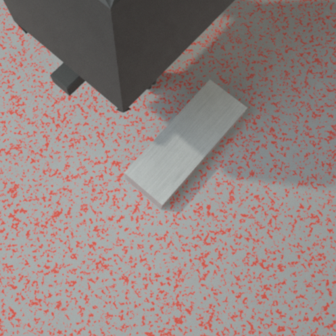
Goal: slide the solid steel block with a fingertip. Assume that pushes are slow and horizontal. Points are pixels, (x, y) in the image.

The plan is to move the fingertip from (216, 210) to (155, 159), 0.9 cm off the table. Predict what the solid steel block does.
It slides, and turns clockwise by about 35° (seen from above).
